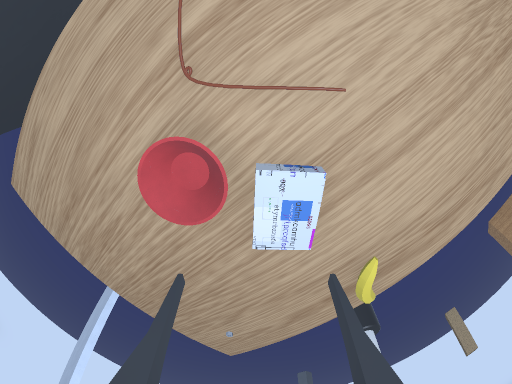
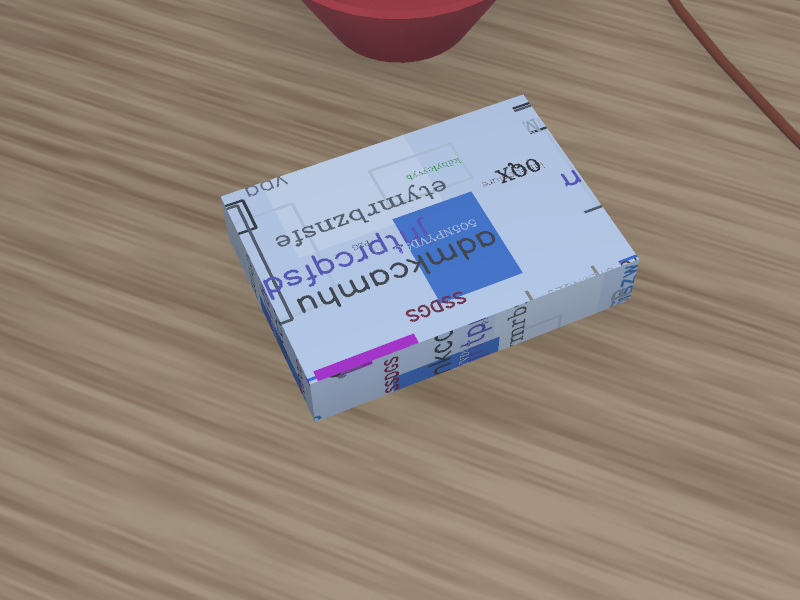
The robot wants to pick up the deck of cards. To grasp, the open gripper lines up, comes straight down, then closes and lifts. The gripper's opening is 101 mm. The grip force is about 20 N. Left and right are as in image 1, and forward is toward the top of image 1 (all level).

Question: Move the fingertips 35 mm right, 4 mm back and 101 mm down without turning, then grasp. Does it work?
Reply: Yes
